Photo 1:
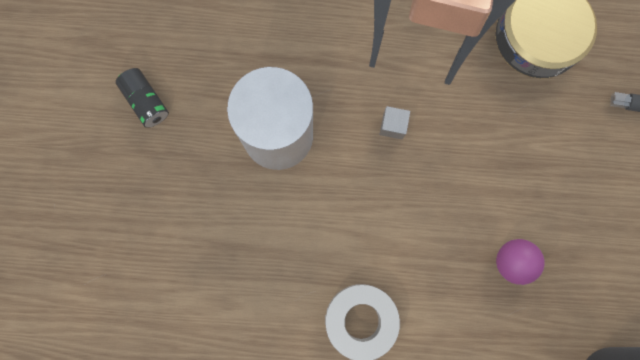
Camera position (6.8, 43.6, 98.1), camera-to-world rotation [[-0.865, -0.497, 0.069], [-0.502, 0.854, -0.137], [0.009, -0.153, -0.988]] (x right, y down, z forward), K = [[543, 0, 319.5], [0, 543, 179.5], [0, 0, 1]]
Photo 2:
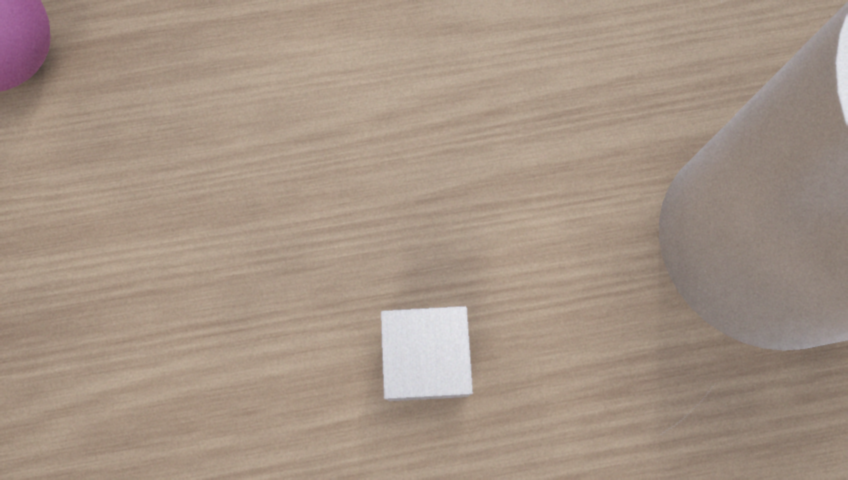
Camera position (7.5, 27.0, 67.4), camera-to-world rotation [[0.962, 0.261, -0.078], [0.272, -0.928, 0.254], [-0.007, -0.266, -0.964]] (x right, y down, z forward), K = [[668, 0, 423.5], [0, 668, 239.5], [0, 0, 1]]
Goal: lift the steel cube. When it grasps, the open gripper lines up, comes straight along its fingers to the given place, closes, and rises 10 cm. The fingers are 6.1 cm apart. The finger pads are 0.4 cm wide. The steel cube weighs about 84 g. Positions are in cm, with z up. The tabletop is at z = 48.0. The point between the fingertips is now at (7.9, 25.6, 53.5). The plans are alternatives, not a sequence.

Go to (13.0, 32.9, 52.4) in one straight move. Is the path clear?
No.

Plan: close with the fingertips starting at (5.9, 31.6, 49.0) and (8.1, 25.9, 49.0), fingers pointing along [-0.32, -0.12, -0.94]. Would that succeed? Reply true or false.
true

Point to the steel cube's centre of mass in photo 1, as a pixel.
(394, 123)

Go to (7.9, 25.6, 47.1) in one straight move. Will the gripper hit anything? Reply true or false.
true

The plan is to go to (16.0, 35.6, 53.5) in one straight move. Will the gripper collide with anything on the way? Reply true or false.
true

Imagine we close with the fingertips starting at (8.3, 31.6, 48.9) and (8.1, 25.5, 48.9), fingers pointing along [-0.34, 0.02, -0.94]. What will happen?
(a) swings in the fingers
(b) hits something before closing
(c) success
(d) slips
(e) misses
d

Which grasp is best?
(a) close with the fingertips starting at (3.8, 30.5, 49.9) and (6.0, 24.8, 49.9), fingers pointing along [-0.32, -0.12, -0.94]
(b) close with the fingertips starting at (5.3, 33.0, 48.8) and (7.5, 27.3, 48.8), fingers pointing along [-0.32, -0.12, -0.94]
(b)

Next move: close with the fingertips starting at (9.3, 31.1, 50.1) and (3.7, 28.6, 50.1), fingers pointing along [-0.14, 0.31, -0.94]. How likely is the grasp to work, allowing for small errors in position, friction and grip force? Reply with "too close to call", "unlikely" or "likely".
too close to call

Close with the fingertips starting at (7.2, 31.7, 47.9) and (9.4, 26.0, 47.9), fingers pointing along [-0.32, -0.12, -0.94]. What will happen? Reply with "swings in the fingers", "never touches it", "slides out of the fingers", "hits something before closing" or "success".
hits something before closing

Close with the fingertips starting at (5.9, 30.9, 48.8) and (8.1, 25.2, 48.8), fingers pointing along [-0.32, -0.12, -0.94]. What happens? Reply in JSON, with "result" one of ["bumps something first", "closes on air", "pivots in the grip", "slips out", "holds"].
{"result": "holds"}

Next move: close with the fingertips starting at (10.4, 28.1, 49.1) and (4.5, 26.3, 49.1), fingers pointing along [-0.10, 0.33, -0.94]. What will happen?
The fingers miss it, and close on air.

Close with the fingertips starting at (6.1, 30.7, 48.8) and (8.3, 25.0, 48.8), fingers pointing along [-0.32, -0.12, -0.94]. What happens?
It's held firmly, and lifts cleanly.

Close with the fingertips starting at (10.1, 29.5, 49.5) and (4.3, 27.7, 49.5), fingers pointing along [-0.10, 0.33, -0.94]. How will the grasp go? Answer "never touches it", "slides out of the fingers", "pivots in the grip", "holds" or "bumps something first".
holds

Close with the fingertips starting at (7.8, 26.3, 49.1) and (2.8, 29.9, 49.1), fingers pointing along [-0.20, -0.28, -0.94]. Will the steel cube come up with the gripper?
No.

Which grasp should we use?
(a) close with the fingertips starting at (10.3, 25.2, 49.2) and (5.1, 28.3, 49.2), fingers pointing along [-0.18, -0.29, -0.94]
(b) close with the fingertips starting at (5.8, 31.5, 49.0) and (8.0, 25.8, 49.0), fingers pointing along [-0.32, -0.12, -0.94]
(b)
